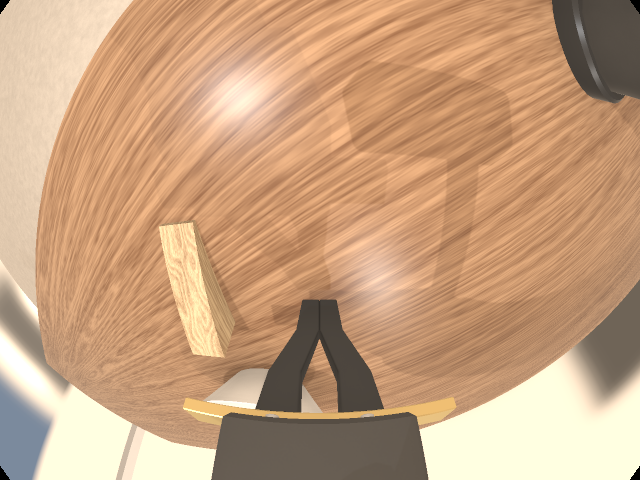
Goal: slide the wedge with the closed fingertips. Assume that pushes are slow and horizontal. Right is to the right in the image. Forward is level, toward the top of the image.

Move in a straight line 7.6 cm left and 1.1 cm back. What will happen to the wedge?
It slides, and turns clockwise by about 25° (seen from above).
